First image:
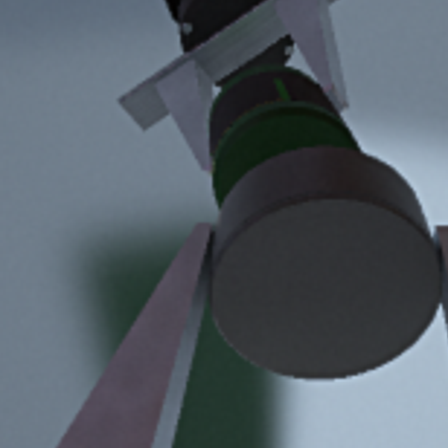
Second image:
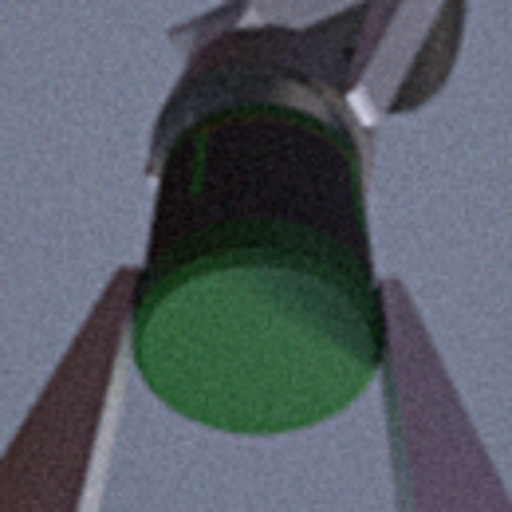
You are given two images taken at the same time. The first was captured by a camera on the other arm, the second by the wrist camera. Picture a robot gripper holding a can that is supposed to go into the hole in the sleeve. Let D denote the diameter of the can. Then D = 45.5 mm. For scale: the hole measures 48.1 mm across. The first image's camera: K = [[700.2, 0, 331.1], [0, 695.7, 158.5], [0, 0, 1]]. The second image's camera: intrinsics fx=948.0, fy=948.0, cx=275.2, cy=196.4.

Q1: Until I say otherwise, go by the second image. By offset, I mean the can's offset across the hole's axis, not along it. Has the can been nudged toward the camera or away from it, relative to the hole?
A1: Toward it
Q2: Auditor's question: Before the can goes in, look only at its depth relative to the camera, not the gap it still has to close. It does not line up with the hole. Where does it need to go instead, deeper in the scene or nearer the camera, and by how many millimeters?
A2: Deeper in the scene, 8 mm
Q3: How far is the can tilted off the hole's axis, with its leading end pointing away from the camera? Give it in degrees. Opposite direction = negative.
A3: -0.6
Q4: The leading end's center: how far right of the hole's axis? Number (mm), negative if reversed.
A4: 2
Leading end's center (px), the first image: (291, 182)
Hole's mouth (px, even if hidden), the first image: (320, 238)
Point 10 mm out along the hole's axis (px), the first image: (318, 217)
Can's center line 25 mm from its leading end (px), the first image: (281, 152)
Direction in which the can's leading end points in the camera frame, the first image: [0.19, 0.36, -0.91]
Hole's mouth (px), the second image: (259, 165)
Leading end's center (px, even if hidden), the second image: (260, 186)
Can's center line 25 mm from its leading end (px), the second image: (259, 254)
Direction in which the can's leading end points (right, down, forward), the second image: [0.00, -0.57, 0.82]
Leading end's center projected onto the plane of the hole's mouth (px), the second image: (274, 139)
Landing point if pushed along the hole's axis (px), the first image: (293, 224)
